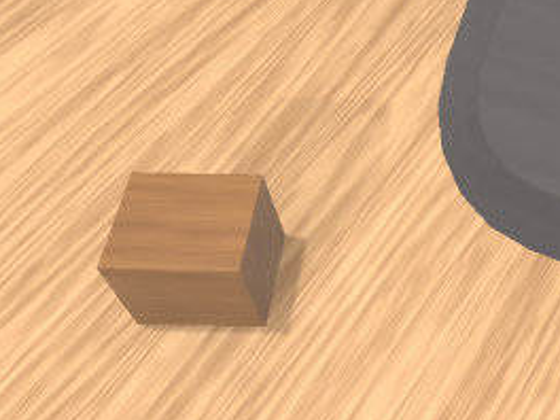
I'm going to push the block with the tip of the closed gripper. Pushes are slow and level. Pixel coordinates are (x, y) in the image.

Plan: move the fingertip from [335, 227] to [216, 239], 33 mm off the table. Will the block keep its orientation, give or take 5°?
No
